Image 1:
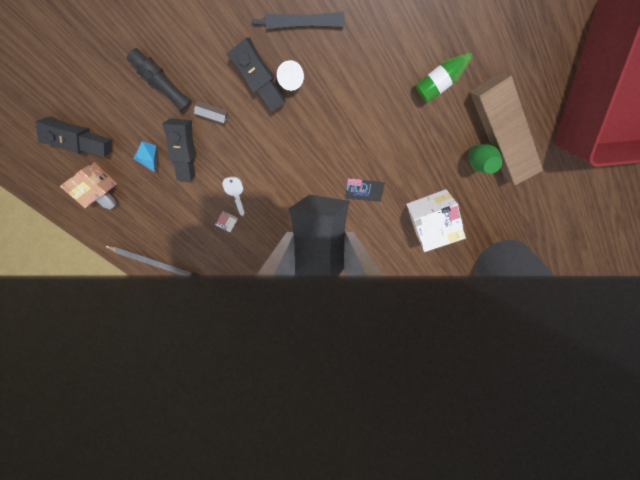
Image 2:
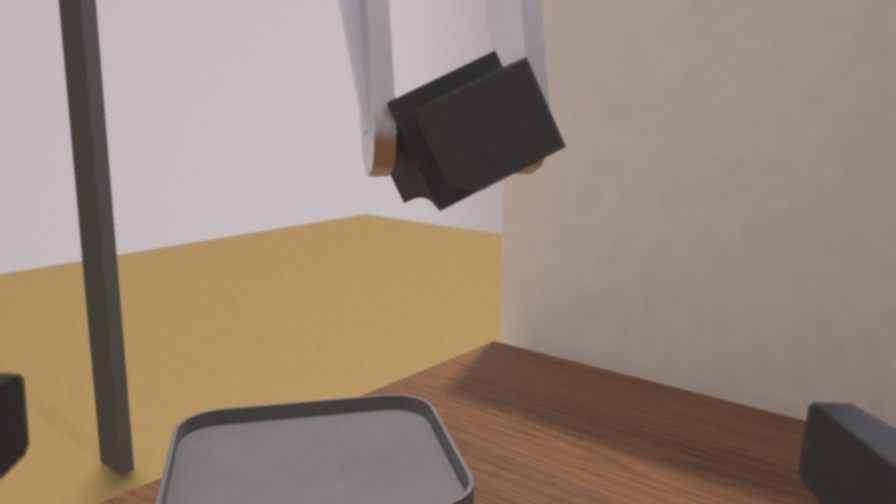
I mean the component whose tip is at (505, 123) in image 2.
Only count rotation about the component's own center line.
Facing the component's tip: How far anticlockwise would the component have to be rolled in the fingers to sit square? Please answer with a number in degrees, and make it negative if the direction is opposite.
-25
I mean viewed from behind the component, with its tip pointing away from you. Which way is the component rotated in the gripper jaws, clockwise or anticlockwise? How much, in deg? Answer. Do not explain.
25° clockwise
